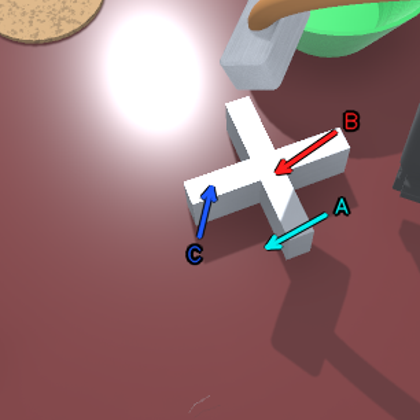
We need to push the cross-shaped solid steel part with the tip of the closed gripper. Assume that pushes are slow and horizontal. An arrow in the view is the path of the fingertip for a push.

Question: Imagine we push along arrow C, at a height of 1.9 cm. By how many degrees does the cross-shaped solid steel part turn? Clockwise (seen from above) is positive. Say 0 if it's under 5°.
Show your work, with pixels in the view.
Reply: The push goes from [199, 236] to [211, 187].
In the view, it goes mostly up.
The center of mass is at [267, 176].
The push's line passes left of the center of mass.
Pushing up, left of the center of mass, turns it clockwise.
Answer: 20
